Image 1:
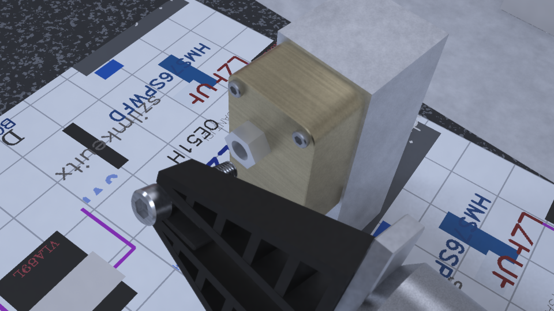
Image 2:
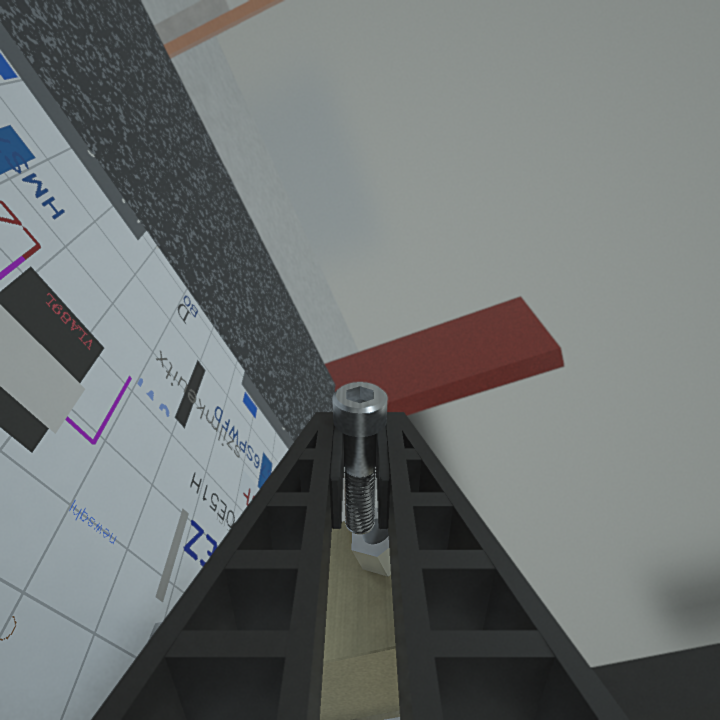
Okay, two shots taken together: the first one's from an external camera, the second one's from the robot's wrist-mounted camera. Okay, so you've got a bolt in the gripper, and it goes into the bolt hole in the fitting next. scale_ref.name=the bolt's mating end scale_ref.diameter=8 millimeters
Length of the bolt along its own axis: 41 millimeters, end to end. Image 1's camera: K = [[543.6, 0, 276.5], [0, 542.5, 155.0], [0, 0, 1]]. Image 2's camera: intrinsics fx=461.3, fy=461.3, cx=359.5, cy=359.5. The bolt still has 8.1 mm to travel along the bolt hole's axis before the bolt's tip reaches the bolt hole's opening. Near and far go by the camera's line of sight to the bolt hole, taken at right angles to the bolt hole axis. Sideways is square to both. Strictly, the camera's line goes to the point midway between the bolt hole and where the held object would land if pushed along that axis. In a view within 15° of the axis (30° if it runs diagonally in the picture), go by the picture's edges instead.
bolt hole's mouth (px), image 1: (239, 150)
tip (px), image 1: (230, 170)
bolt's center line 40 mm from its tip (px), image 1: (143, 208)
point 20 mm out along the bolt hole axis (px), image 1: (199, 180)
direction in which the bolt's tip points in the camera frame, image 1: [0.63, -0.28, 0.73]
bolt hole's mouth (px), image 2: (376, 530)
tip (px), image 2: (359, 523)
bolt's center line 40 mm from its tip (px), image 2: (359, 397)
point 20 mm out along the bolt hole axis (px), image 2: (349, 480)
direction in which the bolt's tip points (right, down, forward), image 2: [0.00, 0.88, 0.47]
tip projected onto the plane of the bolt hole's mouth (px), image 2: (370, 543)
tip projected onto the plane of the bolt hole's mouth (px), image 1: (246, 159)
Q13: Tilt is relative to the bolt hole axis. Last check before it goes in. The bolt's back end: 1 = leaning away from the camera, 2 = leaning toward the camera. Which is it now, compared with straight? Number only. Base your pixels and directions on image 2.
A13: 2
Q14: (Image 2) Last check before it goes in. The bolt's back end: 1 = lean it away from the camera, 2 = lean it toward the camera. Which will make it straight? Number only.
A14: 1
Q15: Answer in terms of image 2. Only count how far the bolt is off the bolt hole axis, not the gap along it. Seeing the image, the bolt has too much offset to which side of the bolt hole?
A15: The left
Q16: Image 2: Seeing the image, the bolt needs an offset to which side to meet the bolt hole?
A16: The right
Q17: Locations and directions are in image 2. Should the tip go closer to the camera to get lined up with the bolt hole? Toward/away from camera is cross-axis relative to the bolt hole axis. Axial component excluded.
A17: no
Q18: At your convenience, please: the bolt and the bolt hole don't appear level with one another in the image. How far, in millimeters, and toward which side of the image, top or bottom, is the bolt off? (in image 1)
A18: Toward the bottom, 4.0 mm
